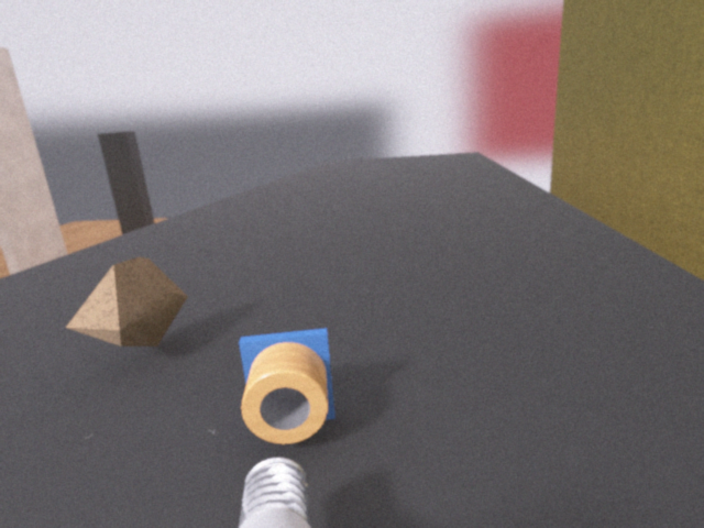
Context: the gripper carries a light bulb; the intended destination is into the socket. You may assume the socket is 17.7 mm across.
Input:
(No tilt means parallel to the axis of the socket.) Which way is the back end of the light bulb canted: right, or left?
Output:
It's canted right.
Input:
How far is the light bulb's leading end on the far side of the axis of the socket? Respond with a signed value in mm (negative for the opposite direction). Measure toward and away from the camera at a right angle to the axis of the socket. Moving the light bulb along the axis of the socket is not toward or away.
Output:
-1.4
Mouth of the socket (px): (285, 409)
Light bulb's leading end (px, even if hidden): (276, 481)
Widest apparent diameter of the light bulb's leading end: 57 px
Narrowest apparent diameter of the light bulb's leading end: 45 px
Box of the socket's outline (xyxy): [259, 387, 310, 430]
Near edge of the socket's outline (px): (287, 387)
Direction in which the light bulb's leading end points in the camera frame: [-0.13, -0.29, 0.95]
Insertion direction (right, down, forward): [-0.09, -0.30, 0.95]
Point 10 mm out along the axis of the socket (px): (283, 428)
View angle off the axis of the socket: 36°
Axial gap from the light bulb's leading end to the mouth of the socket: 33.5 mm
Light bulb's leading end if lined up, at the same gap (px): (277, 485)
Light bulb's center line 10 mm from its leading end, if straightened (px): (273, 512)
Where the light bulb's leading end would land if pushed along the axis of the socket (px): (284, 405)
